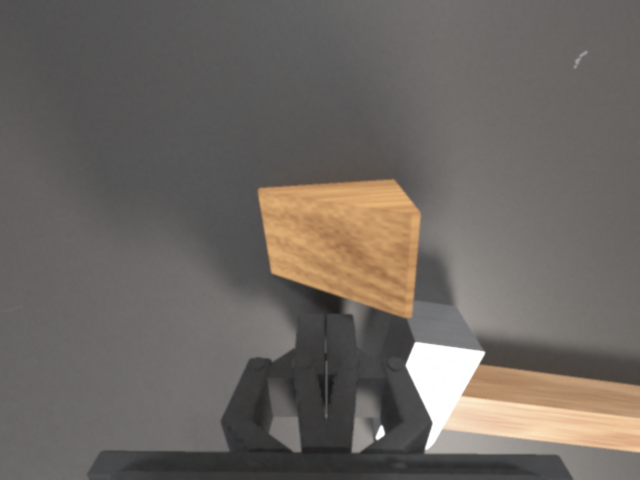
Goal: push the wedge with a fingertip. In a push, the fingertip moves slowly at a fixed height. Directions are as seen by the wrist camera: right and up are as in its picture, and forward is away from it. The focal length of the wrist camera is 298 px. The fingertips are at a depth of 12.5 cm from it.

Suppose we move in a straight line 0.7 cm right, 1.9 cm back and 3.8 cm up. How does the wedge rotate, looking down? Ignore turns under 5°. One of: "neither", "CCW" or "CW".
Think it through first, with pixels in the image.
The push goes from (325, 335) to (347, 245).
In the image, it goes mostly up.
The center of mass is at (348, 239). Projected to the push's height, it's at (347, 233).
The push's line passes through the center of mass.
Pushing up, through the center of mass, slides it with almost no turn.
Answer: neither
